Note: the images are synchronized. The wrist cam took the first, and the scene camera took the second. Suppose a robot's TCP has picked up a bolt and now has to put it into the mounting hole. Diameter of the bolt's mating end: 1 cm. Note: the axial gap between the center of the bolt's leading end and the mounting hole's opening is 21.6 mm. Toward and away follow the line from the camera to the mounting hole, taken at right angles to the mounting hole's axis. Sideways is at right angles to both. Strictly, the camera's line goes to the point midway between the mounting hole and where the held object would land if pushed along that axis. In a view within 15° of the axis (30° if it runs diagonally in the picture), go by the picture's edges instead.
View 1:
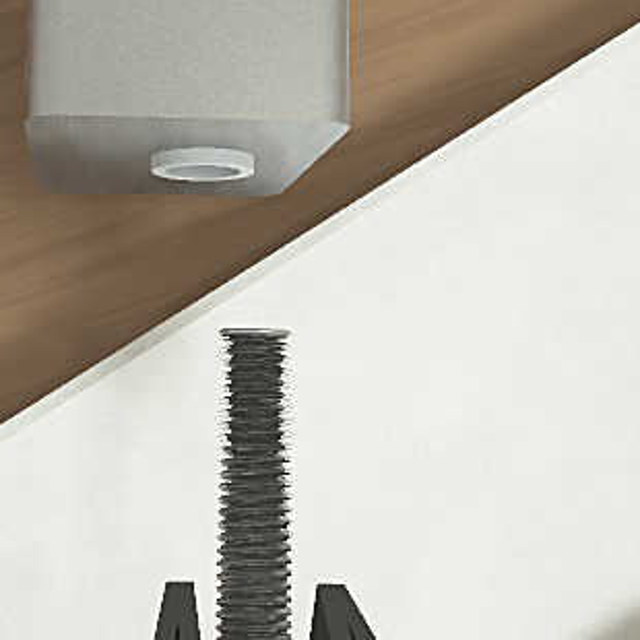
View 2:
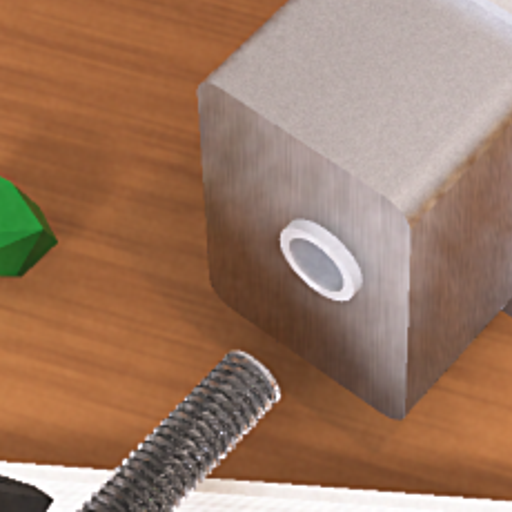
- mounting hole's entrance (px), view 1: [202, 172]
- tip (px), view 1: [255, 329]
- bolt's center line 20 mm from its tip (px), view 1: [254, 485]
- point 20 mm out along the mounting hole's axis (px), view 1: [201, 318]
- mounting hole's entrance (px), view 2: [316, 264]
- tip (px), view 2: [255, 375]
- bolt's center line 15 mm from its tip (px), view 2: [183, 449]
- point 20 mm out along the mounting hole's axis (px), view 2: [227, 357]
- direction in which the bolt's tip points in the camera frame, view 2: [0.60, -0.58, 0.55]
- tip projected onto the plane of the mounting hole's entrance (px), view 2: [352, 272]
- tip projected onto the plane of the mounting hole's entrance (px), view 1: [256, 167]
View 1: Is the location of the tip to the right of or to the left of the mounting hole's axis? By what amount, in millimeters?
7 mm right
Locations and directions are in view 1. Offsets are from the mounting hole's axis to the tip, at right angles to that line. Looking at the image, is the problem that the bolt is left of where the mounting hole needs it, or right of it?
It's right of it.
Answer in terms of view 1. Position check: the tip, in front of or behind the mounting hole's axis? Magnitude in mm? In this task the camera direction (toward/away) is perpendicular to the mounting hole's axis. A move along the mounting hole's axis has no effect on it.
3 mm in front
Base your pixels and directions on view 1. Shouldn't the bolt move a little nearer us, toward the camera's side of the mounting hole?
No
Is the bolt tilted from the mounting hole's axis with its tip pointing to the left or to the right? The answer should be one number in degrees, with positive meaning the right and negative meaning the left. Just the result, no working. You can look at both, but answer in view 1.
0
